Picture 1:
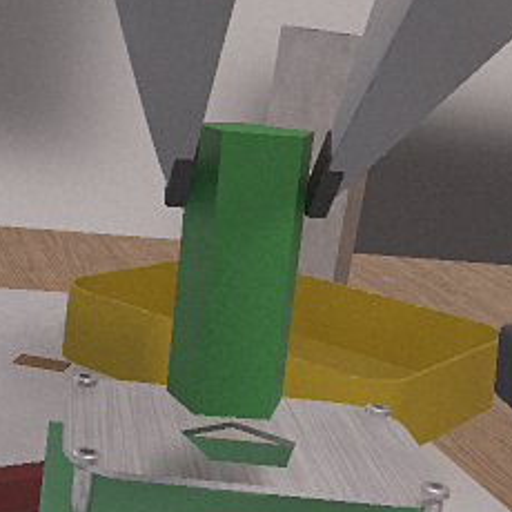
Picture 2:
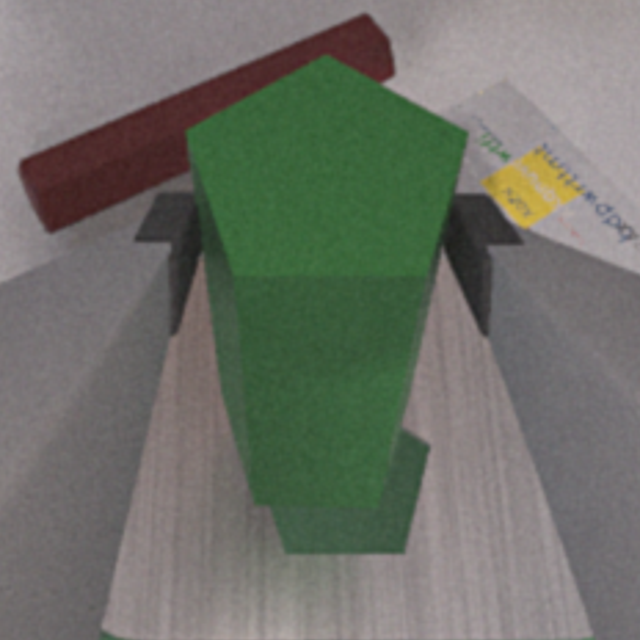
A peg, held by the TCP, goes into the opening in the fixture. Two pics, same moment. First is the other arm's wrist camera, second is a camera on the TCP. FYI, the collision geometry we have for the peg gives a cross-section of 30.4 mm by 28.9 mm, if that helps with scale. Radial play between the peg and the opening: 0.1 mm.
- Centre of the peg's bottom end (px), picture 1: x=225, y=400
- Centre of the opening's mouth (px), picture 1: x=241, y=444
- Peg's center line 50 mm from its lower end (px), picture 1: x=247, y=208
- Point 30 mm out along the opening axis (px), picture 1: x=259, y=332
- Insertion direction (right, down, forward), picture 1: [-0.12, 0.95, 0.28]
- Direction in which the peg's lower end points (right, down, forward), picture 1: [-0.08, 0.96, 0.26]
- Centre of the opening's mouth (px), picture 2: x=341, y=473
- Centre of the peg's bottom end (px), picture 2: x=315, y=426
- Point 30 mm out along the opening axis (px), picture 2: x=358, y=403
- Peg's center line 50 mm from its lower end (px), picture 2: x=323, y=264
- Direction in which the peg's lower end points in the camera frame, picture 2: [0.00, 0.57, 0.82]
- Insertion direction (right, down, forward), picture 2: [-0.04, 0.55, 0.84]
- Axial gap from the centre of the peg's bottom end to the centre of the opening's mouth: 9.7 mm
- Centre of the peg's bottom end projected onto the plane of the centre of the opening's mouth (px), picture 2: x=312, y=447
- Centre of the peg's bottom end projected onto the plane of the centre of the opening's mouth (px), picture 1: x=220, y=435

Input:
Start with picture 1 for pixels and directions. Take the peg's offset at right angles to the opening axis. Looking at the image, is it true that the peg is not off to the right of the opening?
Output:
Yes

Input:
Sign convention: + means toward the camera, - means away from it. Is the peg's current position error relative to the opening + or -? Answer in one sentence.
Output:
The error is -.

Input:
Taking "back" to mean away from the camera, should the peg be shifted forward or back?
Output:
forward

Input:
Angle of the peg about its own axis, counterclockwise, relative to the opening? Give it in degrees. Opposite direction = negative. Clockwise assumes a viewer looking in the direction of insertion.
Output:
-1.1

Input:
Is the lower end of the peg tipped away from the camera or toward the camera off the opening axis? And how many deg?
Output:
Toward, 0.8 degrees

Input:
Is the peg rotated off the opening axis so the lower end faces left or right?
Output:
Right

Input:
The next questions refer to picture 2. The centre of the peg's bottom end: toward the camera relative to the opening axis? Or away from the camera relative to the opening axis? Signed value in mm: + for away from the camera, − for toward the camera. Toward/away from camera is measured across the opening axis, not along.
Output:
+3.3

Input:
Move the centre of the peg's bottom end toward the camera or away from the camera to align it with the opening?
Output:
Toward
